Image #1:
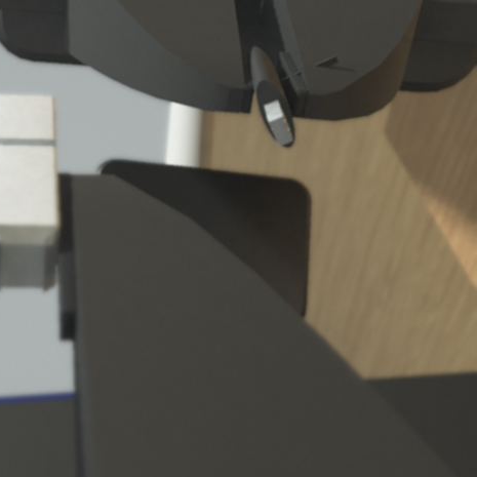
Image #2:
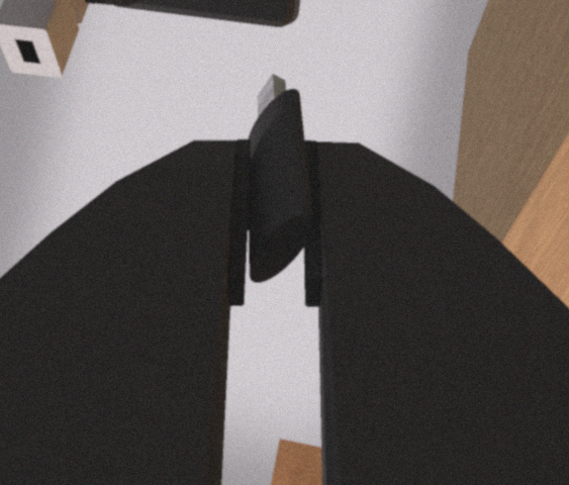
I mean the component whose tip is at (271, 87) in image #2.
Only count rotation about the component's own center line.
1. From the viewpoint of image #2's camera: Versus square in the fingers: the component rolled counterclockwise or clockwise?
Clockwise
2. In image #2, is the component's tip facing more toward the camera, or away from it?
Away
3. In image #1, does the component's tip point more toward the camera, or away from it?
Toward
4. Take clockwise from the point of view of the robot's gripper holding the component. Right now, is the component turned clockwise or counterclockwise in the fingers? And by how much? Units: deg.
31° clockwise
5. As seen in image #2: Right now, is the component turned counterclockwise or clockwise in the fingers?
Clockwise
